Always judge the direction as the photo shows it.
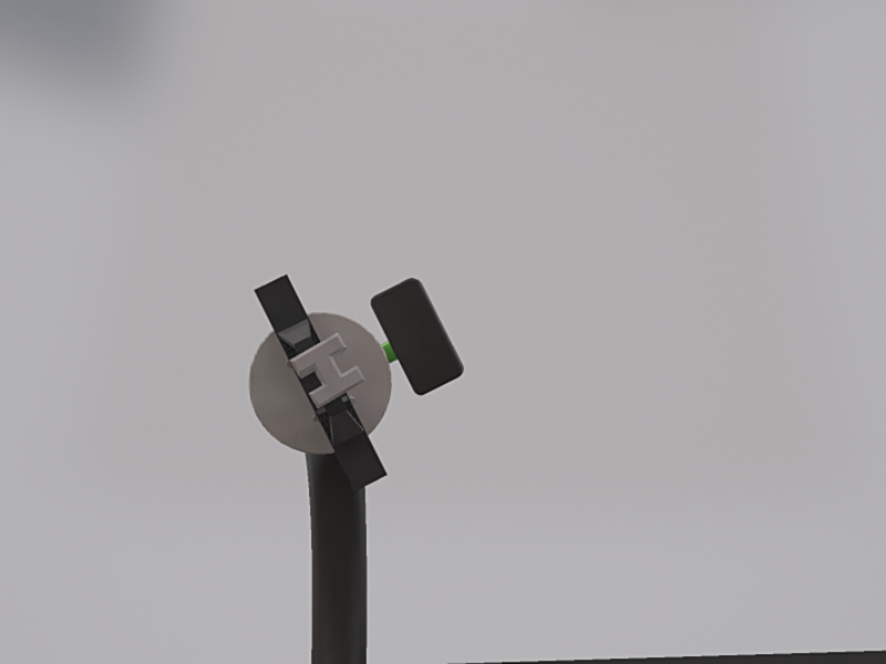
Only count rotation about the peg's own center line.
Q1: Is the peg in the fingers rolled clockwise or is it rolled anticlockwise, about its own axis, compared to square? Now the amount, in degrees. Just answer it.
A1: Anticlockwise, 4°
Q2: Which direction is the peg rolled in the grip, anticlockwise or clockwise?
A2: Anticlockwise
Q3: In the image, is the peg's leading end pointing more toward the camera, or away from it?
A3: Toward
